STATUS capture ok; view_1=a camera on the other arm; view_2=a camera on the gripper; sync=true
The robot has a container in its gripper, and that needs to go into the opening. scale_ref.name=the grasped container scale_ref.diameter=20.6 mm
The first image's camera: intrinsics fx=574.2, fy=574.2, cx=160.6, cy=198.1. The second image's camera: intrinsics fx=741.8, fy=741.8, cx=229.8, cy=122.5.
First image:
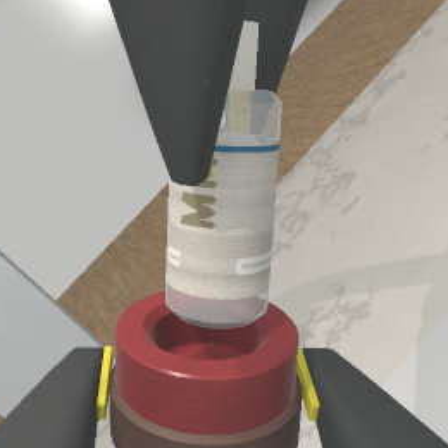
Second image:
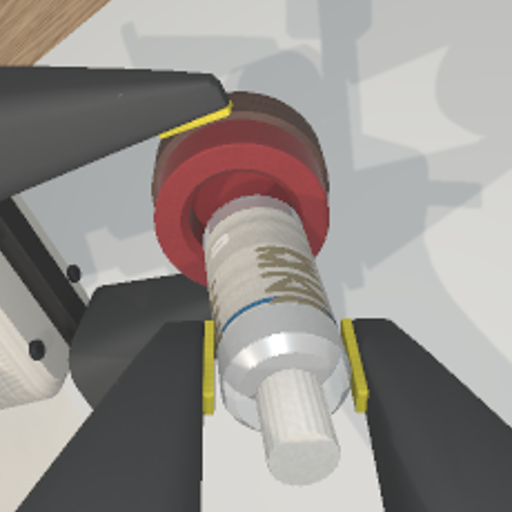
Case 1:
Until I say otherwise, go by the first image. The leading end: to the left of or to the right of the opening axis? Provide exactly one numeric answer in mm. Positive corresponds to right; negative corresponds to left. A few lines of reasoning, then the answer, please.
Leading end at (215,311), opening at (206,325)
Gap along the axis ≈ 2.3 mm
Pushed straight in, it lands at (215,321)
Its miss has a component of 8.9 px right
Scale that way ≈ 4.94 px/mm
Offset = 8.9 / 4.94 = 1.8 mm
Answer: +1.8

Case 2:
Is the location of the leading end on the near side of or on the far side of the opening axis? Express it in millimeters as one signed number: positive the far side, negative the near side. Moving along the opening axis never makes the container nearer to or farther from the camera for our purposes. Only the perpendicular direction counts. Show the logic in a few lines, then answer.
The first image: leading end at (215,311), opening at (206,325)
The second image: leading end at (252,233), opening at (241,222)
Let g be the gap along the axis, d the offset away from the first image's camera, and s the offset to the right in the first image
s ≈ 1.8 mm
In the first image it looks 2.8 mm out along the axis: 0.88 g + 0.48 d = 2.8
In the second image it looks 2.1 mm across the axis (right is positive): 0.96 d + 0.29 s = 2.1
Solving: g = 2.3 mm, d = 1.6 mm
Answer: +1.6

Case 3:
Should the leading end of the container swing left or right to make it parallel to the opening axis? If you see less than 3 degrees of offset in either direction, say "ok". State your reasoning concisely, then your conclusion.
Leading end at (215,311)
30 mm back along its center line: (223,165)
If it were straight, that would be at (219,167)
The difference has a component of 3.2 px right
At about 5.27 px/mm, that's 3.2 / 5.27 = 0.6 mm
Its back end leans asin(0.6 / 30) = 1° that way, so its leading end points left
Answer: ok

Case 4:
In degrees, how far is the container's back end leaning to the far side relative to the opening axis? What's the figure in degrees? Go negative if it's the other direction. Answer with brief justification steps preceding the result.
If it were straight, the container would be seen about 63° from end-on
It's seen about 68° from end-on
Its back end leans 68 - 63 = 5° to the far side, so its leading end points to the near side
Answer: +5

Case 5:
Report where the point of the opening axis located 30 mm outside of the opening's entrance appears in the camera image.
(209,181)

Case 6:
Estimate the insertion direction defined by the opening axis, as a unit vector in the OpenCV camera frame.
[0.00, 0.96, 0.28]

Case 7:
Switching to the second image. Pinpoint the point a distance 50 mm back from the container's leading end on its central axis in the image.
(295,423)

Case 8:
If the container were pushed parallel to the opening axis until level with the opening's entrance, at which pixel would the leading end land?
(252,227)

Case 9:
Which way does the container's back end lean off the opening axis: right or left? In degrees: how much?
right, 5 degrees

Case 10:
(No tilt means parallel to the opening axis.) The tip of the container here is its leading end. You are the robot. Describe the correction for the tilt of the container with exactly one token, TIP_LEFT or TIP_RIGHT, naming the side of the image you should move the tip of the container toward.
TIP_RIGHT

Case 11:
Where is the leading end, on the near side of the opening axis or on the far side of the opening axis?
far side

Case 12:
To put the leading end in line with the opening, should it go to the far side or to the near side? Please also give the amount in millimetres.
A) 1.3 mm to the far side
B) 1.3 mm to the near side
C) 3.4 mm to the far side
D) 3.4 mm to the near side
B
